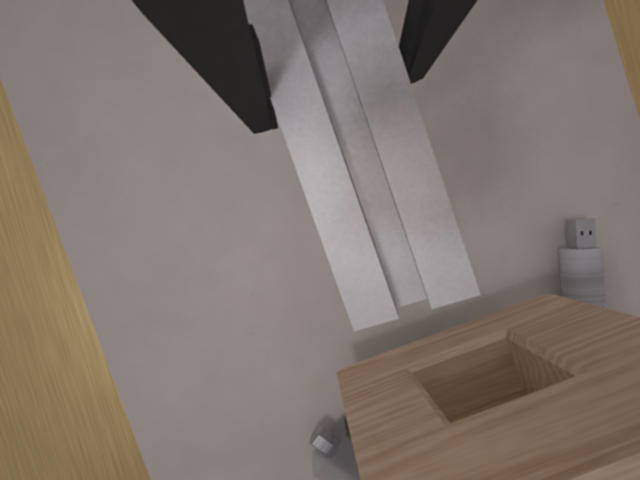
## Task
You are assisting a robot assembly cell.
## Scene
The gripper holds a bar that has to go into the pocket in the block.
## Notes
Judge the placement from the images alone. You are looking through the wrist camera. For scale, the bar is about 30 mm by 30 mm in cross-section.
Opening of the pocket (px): (481, 368)
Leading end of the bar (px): (409, 295)
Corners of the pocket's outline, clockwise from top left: (410, 366), (503, 332), (577, 370), (449, 418)
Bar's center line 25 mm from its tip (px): (379, 208)
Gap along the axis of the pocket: 0.0251 m
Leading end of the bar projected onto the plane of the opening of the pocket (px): (439, 381)
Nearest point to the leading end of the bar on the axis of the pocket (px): (451, 281)
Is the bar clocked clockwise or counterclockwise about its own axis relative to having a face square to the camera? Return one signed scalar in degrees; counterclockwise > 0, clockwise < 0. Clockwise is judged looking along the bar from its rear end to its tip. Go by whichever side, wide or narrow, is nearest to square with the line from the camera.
-0.6
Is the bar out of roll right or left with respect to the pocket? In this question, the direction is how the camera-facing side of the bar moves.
Left
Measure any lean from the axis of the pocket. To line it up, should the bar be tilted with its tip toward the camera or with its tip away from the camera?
Tilt it 1.6° with its tip toward the camera.
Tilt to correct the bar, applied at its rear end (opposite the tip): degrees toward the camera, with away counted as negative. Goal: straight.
-1.6°
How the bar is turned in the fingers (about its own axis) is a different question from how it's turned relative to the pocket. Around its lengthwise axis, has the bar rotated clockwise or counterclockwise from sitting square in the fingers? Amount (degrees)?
15.6 deg clockwise
